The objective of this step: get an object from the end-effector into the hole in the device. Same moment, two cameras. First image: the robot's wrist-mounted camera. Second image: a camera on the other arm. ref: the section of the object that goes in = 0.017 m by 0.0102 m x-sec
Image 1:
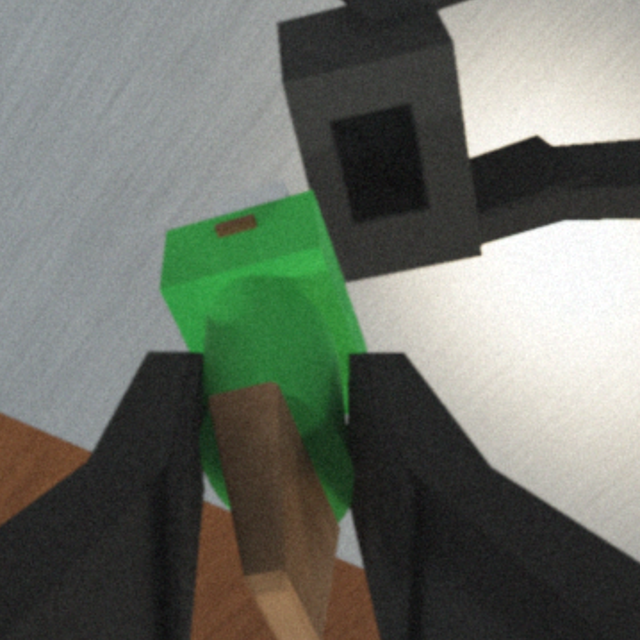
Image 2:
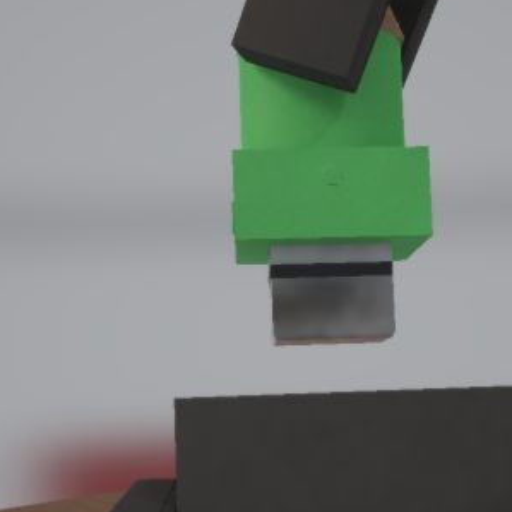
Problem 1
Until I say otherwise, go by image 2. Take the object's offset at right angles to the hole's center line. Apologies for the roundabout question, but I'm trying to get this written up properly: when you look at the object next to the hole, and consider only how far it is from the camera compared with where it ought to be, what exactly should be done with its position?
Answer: Move it closer to the camera
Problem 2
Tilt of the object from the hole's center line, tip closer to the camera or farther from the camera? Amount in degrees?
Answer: 0°
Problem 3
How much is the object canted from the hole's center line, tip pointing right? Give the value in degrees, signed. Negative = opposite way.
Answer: 0
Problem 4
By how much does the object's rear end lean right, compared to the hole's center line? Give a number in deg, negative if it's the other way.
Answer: 0
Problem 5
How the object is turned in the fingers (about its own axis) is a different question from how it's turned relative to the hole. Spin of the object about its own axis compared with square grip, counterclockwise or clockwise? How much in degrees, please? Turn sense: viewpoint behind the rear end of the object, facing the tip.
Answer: Counterclockwise, 18°
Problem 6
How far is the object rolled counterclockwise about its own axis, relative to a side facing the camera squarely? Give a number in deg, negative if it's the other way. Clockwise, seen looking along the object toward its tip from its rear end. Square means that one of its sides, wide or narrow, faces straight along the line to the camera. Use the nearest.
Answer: +6
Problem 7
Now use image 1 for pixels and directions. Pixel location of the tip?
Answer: (267, 233)
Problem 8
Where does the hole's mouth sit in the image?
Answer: (380, 167)
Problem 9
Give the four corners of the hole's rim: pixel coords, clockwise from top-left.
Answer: (331, 123), (410, 105), (427, 208), (354, 223)
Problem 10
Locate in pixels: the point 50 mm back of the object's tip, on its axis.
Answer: (279, 519)
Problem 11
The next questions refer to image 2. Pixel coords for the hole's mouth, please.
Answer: (355, 393)
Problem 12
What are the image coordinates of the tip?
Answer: (331, 341)
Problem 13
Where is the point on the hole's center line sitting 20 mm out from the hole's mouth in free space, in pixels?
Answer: (348, 231)
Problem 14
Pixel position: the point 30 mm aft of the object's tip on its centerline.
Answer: (322, 137)
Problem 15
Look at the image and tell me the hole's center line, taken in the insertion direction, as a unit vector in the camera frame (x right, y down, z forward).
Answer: [0.04, 1.00, -0.08]
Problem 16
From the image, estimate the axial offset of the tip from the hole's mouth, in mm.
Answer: 8 mm
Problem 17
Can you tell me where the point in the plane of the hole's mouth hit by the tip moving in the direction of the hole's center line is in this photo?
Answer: (333, 396)
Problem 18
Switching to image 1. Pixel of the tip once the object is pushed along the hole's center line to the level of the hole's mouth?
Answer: (266, 204)
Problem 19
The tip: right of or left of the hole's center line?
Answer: Left
